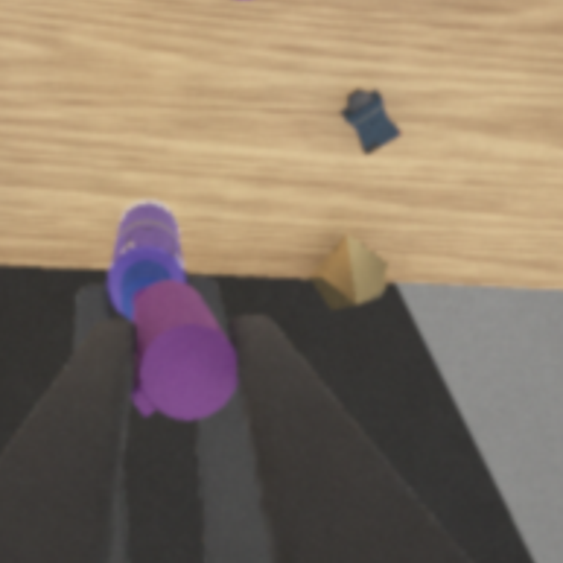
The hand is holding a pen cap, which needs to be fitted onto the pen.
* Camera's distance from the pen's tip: 15.2 cm
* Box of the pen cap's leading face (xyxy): [132, 280, 205, 352]
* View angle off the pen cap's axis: 13.0°
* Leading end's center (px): [169, 316]
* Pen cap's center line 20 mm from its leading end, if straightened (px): [171, 351]
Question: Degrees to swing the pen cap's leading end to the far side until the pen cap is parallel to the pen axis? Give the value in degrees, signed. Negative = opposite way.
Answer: -5.5
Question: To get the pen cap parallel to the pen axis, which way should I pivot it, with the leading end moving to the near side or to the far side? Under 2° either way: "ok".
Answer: Near side
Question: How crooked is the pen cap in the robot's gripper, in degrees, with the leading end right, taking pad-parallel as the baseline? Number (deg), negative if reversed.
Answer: -5.1
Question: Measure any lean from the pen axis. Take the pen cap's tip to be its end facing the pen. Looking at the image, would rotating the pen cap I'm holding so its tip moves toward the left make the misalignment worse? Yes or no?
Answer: Yes
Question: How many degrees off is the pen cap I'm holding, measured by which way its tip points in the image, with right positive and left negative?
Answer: -3.3°
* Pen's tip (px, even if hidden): [145, 313]
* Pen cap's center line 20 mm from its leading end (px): [178, 340]
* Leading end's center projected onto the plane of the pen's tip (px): [169, 312]
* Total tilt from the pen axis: 6.4°
